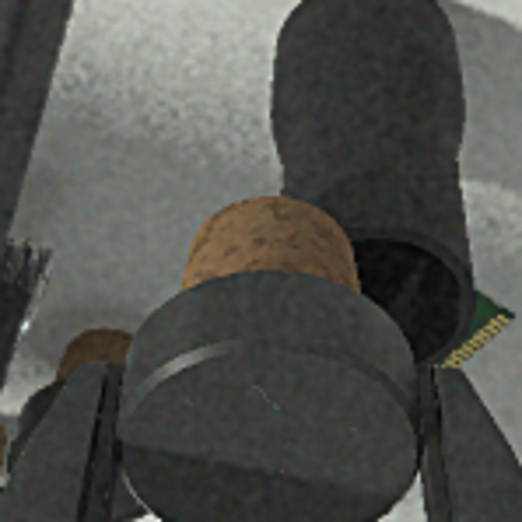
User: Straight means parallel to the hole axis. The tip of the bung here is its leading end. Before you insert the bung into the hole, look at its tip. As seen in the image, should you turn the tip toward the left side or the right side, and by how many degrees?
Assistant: The right side, 2 degrees

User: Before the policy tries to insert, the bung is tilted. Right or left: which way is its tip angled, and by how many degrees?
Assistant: Left, 2 degrees

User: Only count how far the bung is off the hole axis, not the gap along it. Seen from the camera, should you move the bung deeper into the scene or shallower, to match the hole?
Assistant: Deeper

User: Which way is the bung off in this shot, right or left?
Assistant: It's off to the left.

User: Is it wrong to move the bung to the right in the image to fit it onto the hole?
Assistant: No

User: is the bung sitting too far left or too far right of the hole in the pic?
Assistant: too far left
